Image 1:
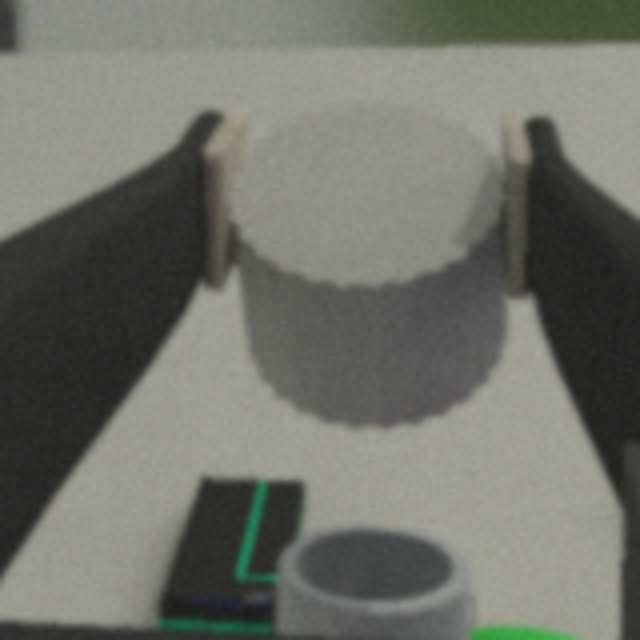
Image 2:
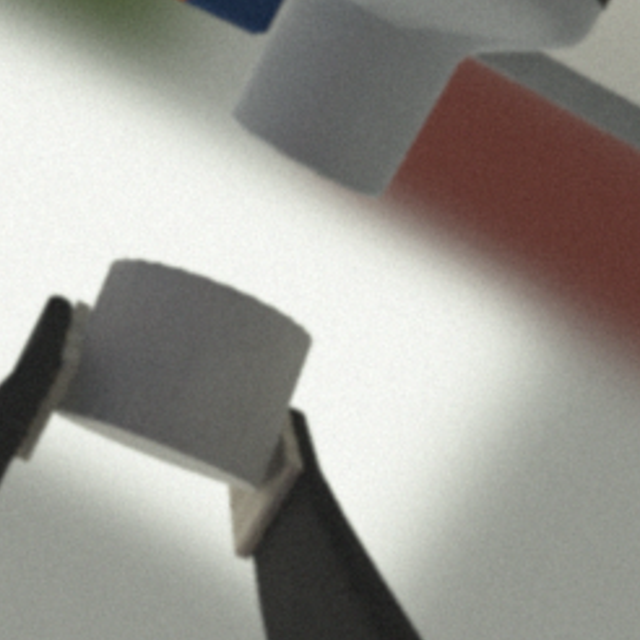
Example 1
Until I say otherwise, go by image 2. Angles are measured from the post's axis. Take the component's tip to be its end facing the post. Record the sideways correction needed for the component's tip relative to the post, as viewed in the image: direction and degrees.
Right, 7°
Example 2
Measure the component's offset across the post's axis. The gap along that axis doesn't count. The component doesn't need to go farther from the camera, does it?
No, it doesn't.
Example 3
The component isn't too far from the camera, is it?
Yes, it is.
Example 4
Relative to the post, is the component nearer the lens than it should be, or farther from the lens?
Farther
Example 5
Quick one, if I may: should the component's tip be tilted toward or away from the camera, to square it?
Toward
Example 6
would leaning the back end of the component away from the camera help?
yes
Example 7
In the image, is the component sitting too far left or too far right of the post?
Left
